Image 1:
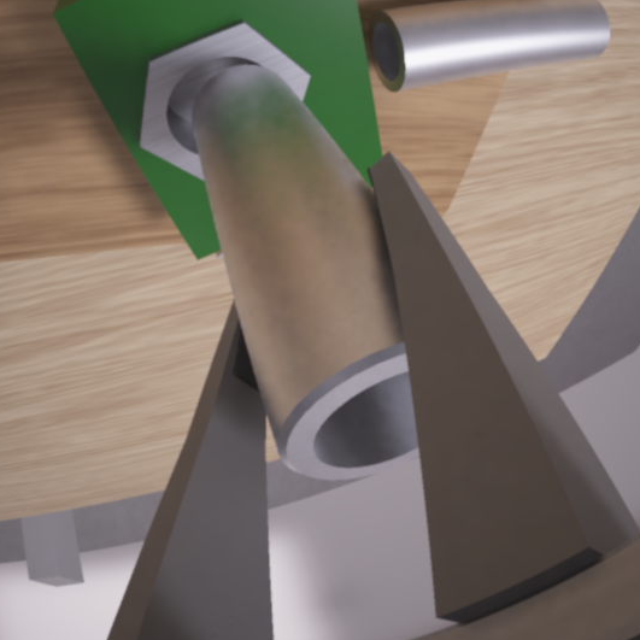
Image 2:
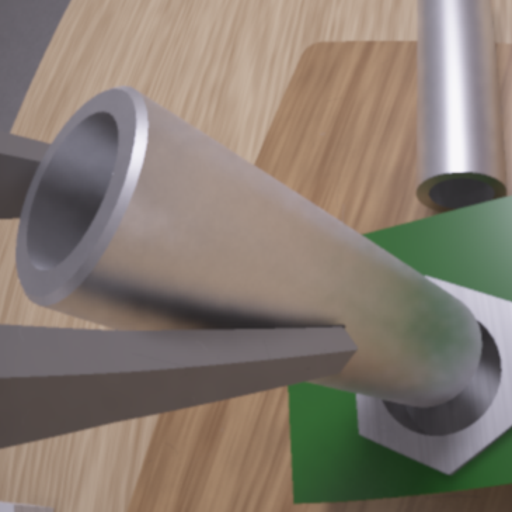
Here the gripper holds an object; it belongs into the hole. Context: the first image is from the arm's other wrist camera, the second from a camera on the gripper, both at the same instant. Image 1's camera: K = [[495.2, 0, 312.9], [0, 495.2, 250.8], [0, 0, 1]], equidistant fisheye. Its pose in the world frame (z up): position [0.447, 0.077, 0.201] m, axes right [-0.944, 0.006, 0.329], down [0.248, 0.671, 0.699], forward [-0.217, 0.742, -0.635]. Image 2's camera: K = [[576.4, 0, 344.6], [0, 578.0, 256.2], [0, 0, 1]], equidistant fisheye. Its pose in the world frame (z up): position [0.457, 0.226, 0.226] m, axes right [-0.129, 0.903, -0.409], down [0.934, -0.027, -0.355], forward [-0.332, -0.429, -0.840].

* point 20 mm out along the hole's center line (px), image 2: [420, 359]
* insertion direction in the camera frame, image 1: [-0.33, -0.70, 0.63]
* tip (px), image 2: [426, 348]
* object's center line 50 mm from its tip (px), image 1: [277, 182]
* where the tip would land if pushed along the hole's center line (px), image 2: [434, 354]
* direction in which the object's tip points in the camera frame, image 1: [-0.29, -0.59, 0.75]
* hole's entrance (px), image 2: [437, 371]
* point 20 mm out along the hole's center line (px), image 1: [235, 137]
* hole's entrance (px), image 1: [224, 109]

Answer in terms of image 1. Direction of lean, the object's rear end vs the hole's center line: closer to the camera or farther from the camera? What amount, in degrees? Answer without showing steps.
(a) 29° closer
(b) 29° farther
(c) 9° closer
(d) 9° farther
c

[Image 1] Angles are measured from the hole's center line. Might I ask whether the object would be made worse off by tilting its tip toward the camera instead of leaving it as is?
No

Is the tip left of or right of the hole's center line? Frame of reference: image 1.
right

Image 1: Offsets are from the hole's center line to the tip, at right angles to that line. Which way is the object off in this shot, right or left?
It's off to the right.
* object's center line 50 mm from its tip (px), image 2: [339, 311]
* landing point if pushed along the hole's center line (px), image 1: [238, 102]
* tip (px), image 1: [244, 115]
